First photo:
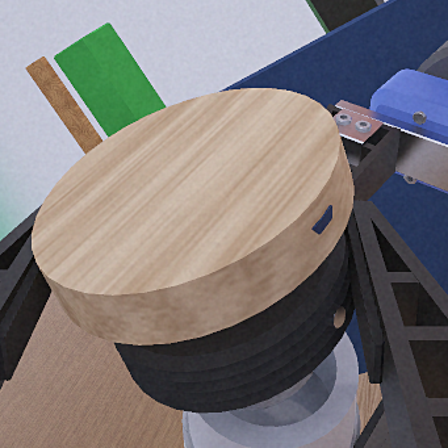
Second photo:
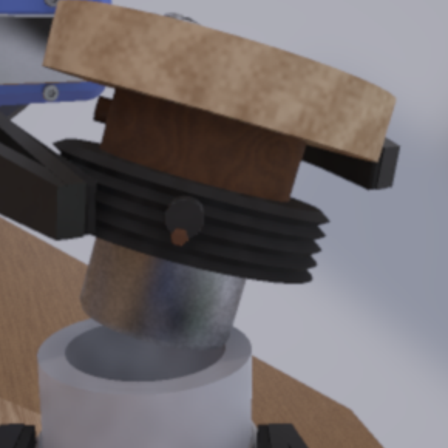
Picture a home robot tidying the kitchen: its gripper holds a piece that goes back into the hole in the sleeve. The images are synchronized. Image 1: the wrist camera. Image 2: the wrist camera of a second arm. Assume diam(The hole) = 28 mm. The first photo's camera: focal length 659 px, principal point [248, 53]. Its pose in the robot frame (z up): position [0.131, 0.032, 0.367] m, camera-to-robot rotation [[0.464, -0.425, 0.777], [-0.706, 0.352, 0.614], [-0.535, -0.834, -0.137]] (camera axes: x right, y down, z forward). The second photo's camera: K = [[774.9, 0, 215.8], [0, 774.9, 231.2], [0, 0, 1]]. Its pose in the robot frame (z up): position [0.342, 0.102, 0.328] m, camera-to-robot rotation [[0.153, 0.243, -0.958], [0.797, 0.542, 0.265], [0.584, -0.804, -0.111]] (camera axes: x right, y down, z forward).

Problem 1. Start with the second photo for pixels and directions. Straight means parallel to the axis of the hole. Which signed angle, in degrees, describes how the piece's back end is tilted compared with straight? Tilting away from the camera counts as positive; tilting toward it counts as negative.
+5°

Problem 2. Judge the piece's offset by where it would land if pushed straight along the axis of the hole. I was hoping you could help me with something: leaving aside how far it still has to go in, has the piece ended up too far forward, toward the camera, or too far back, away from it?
back
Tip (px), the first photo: [261, 354]
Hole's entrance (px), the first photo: [271, 363]
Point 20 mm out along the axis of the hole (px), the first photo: [271, 297]
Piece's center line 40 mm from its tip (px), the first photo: [198, 205]
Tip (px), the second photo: [153, 322]
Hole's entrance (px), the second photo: [145, 347]
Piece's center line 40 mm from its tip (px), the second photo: [215, 100]
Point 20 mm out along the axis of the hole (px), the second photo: [143, 236]
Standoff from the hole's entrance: 4.0 mm
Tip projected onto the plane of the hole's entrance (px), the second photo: [153, 343]
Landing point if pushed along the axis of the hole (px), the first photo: [261, 366]

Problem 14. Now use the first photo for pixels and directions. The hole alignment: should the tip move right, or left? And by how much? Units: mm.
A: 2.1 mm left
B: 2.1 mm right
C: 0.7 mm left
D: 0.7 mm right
B
